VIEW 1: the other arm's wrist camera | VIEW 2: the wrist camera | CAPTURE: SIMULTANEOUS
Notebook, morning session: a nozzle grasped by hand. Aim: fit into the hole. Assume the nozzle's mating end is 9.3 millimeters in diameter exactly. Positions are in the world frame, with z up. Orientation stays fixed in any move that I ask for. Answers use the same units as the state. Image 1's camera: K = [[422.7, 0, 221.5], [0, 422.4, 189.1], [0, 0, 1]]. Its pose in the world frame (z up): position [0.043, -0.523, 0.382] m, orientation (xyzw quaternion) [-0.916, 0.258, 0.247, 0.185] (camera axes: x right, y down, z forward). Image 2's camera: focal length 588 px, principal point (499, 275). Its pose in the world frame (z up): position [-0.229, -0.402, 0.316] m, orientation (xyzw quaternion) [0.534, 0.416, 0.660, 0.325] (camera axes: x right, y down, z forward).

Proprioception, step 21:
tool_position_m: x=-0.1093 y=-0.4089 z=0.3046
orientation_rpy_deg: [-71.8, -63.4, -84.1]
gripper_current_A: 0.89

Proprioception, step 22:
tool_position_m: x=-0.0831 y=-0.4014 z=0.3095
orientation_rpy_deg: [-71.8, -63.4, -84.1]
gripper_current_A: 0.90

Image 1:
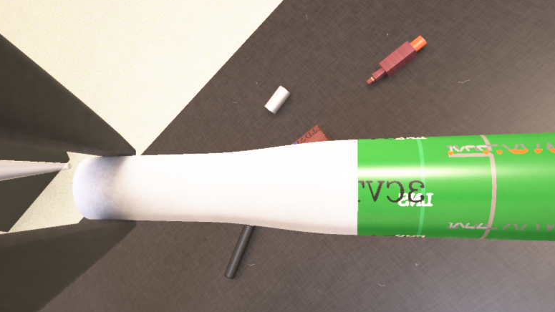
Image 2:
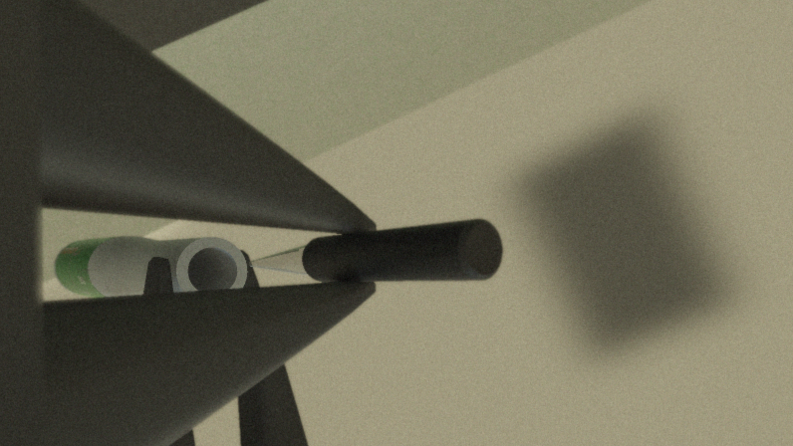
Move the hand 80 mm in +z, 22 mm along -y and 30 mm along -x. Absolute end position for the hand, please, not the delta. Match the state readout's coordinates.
x=-0.1131 y=-0.4234 z=0.3895
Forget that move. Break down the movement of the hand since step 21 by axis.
x=0.0262 y=0.0075 z=0.0049
